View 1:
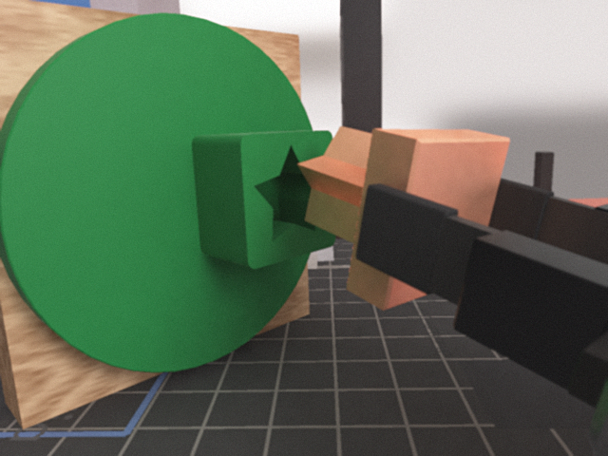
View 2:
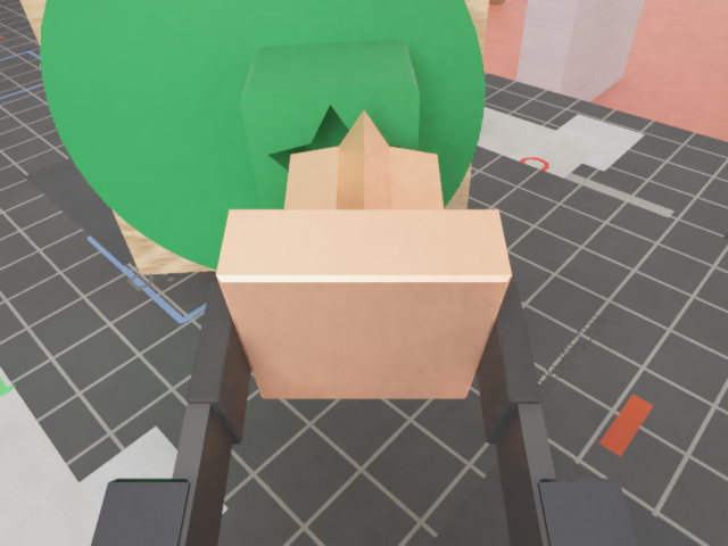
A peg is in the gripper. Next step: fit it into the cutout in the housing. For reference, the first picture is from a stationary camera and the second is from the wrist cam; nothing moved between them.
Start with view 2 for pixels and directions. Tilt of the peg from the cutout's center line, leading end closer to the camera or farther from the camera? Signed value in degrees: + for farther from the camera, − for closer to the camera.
-11
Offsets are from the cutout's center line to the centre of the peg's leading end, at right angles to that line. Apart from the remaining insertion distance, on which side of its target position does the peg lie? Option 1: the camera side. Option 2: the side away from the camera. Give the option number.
1
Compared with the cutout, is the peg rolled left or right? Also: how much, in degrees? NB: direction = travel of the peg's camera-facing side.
right, 2°
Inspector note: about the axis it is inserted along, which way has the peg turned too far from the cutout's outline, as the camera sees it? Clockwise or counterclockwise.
clockwise
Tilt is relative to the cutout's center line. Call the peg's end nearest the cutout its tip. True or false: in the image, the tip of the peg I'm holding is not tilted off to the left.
True
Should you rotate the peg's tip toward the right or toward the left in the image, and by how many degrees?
Toward the left, 2°
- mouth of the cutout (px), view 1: (293, 196)
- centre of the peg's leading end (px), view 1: (330, 177)
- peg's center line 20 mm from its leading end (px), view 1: (364, 189)
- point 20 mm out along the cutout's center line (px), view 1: (325, 200)
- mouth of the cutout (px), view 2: (336, 169)
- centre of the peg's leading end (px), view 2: (364, 170)
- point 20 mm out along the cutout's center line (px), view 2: (336, 204)
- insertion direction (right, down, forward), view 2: [-0.04, -0.67, 0.74]
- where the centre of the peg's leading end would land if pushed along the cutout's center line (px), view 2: (362, 145)
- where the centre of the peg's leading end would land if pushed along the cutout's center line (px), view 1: (306, 175)
